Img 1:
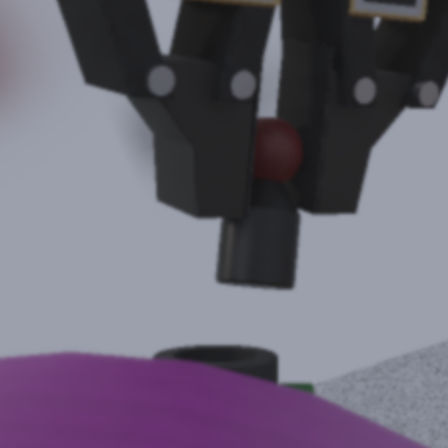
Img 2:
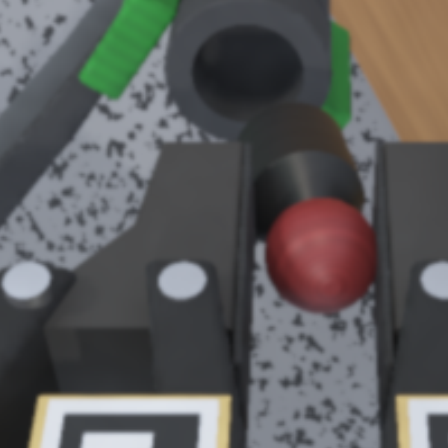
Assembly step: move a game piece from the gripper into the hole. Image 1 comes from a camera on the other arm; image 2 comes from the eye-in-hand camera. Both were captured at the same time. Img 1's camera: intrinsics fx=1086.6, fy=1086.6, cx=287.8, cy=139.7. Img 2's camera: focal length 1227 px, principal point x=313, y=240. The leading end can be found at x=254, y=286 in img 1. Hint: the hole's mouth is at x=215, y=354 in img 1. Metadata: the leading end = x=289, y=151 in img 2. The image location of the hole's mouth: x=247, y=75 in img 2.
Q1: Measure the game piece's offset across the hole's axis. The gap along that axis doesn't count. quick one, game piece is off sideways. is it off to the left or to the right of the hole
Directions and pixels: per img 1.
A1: to the right
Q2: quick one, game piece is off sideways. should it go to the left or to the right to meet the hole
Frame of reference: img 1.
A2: to the left
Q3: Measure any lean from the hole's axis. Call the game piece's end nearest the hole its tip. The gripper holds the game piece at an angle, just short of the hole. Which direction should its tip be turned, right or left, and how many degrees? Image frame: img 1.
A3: Right, 5 degrees
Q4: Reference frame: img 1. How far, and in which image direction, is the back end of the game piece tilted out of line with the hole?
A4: 5° to the right
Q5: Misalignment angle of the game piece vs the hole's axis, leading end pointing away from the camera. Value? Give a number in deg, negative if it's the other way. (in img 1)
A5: -9
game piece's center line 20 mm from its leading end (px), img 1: x=265, y=174
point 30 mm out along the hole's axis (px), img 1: x=215, y=184
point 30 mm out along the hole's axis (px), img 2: x=236, y=210
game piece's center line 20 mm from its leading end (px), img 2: x=315, y=235
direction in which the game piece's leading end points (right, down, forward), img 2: [-0.16, -0.53, 0.83]
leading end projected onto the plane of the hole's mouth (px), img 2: x=291, y=101
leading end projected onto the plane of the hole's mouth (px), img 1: x=254, y=354
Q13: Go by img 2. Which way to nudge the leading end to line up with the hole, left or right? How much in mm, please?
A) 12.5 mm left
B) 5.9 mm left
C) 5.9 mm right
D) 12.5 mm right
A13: B
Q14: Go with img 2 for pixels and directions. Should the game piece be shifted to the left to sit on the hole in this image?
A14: Yes
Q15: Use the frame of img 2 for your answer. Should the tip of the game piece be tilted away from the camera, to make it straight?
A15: No
